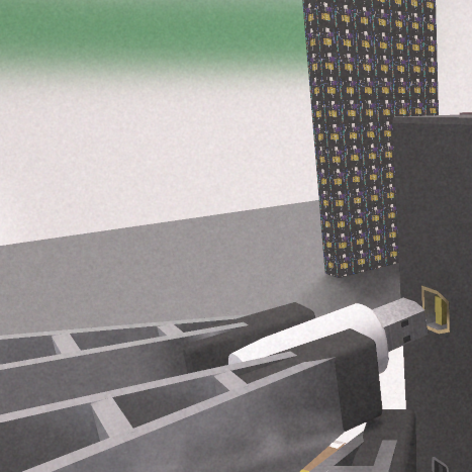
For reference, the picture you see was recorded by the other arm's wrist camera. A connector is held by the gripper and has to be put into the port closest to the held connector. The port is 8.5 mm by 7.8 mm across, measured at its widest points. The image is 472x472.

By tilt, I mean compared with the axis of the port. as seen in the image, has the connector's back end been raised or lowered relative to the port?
it's been lowered.
